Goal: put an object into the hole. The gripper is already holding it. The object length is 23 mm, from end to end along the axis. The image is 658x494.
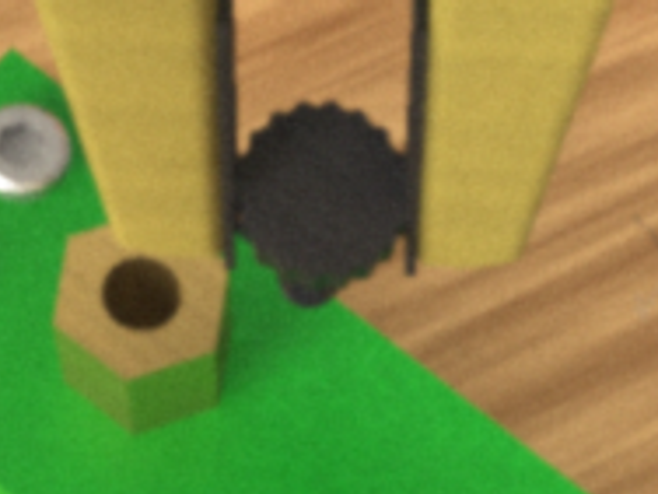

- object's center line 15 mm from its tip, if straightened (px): [309, 164]
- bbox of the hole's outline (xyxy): [100, 256, 182, 331]
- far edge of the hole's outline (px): [139, 256]
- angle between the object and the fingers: 24°
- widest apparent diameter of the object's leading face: 67 px
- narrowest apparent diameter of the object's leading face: 65 px

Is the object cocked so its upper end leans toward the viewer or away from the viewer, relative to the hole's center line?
toward
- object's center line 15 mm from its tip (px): [317, 221]
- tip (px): [309, 276]
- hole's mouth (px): [141, 294]
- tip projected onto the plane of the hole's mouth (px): [309, 294]
